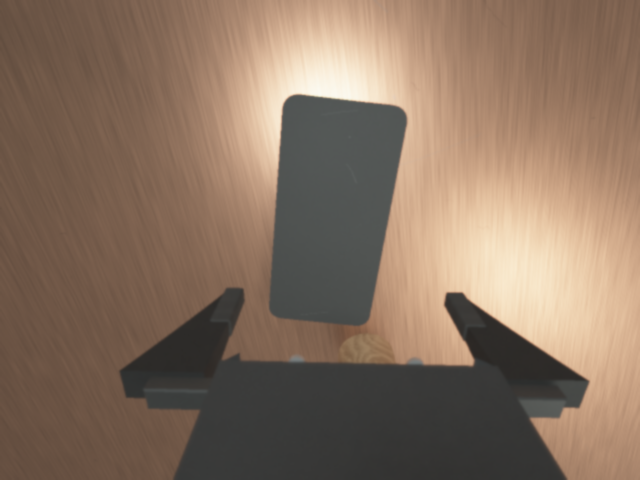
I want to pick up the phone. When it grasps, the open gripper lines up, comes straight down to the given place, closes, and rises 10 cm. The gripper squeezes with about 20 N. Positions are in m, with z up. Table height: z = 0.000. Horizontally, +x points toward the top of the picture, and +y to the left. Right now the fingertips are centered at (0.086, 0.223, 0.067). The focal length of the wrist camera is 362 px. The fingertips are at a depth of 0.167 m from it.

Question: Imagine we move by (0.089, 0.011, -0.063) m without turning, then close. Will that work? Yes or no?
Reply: No

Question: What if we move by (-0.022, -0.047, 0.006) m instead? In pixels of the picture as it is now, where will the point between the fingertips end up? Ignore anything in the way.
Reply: (445, 344)

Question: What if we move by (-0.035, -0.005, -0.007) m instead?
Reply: (350, 347)
